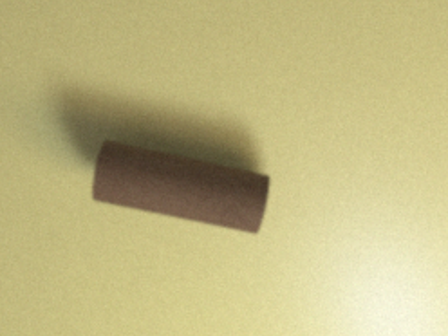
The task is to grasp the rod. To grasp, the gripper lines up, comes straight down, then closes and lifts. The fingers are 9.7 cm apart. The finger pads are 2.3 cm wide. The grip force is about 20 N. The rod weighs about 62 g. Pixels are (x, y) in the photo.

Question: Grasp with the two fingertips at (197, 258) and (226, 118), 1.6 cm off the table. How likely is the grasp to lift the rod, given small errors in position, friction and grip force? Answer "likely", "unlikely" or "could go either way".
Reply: likely
